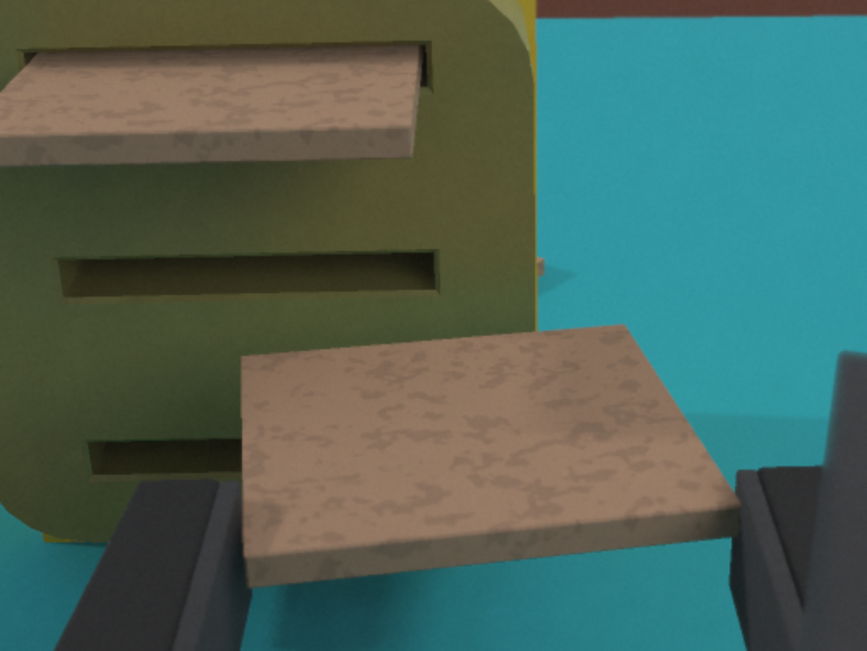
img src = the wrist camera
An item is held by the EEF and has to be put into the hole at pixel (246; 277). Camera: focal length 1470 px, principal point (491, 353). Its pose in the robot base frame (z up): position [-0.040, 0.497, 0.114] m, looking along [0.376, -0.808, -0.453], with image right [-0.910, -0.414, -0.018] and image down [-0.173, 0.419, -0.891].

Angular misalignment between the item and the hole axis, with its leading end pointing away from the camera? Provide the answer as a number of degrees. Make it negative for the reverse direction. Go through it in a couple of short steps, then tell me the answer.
Leading end at (436, 352)
30 mm back along its center line: (479, 486)
If it were straight, that would be at (429, 508)
The difference has a component of 27.3 px towards the camera
At about 9.81 px/mm, that's 27.3 / 9.81 = 2.8 mm
Its tail end leans asin(2.8 / 30) = 5° that way, so its leading end points away from the camera
=> 5
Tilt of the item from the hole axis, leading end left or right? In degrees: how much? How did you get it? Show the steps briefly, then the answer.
Leading end at (436, 352)
30 mm back along its center line: (479, 486)
If it were straight, that would be at (429, 508)
The difference has a component of 44.6 px right
At about 11.42 px/mm, that's 44.6 / 11.42 = 3.9 mm
Its tail end leans asin(3.9 / 30) = 7° that way, so its leading end points left
=> Left, 7°
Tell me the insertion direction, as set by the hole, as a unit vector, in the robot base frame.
[0.43, -0.90, 0.00]
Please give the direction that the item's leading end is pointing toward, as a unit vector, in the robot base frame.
[0.55, -0.83, -0.06]
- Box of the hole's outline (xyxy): [56, 254, 435, 299]
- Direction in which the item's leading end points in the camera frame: [-0.16, -0.39, 0.91]
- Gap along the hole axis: 12.8 mm
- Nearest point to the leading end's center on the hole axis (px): (230, 326)
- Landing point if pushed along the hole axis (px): (438, 301)
